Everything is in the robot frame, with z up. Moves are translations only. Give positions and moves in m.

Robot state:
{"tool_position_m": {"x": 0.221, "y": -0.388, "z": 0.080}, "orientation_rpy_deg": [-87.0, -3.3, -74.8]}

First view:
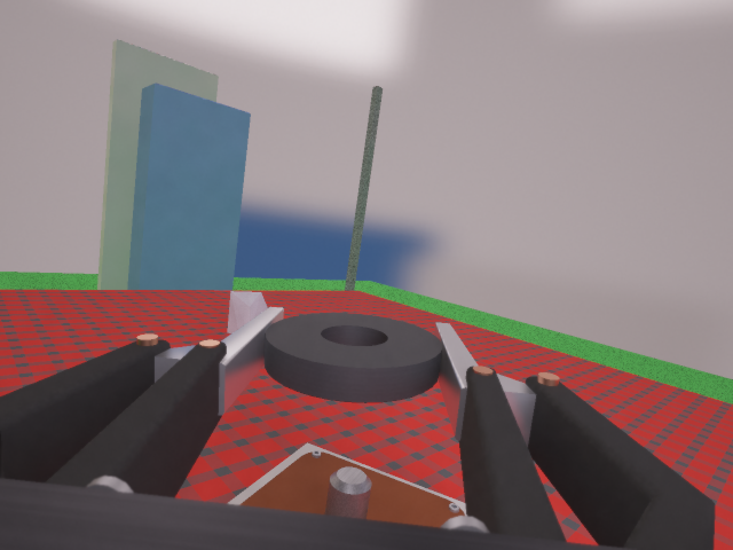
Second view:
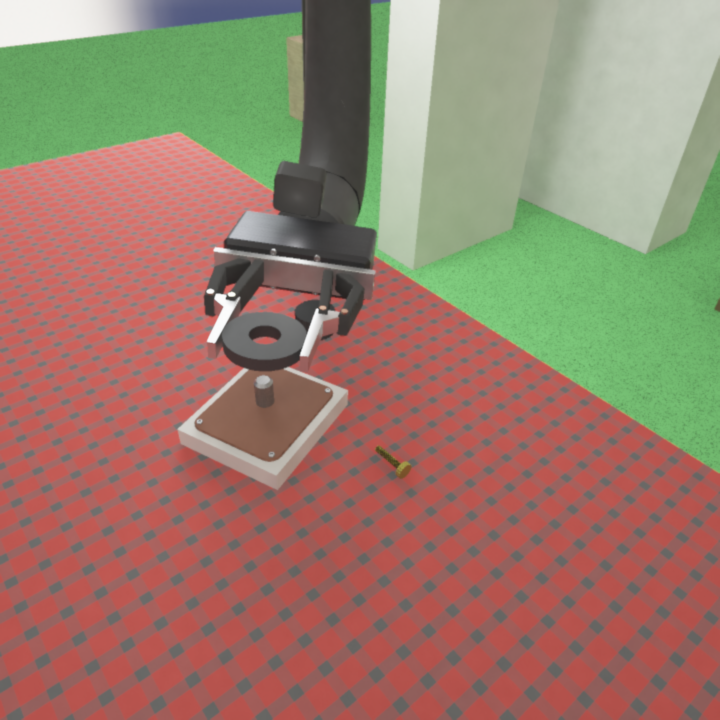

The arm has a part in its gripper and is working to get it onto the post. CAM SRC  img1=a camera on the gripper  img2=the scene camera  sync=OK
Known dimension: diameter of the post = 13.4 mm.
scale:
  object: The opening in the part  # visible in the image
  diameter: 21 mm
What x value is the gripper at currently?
0.221
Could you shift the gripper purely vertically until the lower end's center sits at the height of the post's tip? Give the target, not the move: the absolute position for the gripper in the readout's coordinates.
{"x": 0.221, "y": -0.388, "z": 0.046}
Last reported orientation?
[-87.0, -3.3, -74.8]
